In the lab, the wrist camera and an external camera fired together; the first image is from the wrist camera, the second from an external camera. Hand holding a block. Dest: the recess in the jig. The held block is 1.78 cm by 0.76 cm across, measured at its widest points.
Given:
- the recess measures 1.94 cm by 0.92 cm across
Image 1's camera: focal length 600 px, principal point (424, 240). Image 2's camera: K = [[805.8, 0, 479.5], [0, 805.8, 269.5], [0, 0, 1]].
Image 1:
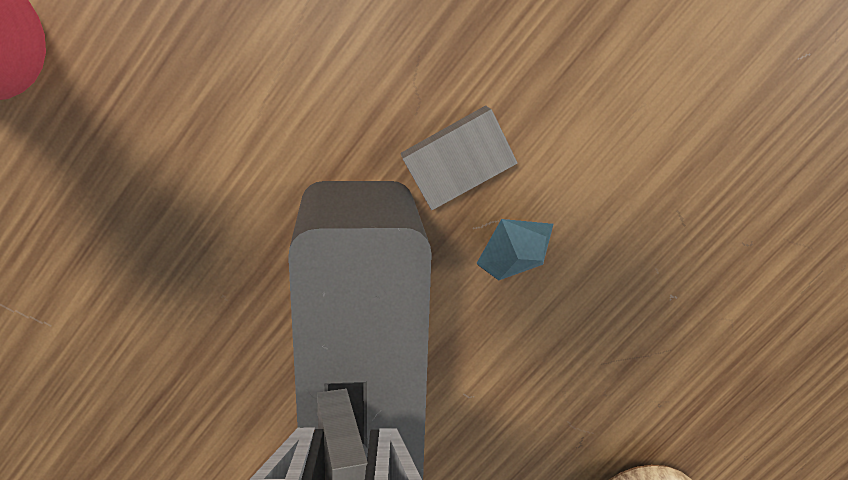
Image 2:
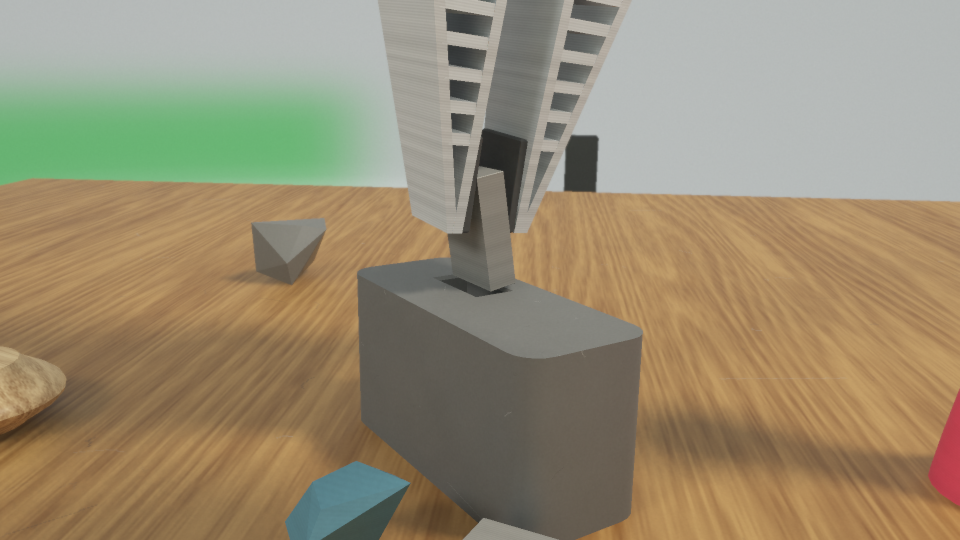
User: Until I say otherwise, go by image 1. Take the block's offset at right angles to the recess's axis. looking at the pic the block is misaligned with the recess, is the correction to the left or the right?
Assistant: to the right
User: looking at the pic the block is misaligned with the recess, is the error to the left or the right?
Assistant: to the left
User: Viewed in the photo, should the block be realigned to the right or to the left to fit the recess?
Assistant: Right
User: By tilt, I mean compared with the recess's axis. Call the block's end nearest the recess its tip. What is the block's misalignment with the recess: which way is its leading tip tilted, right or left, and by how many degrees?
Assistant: Left, 9 degrees
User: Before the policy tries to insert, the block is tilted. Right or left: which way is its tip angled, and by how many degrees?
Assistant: Left, 9 degrees
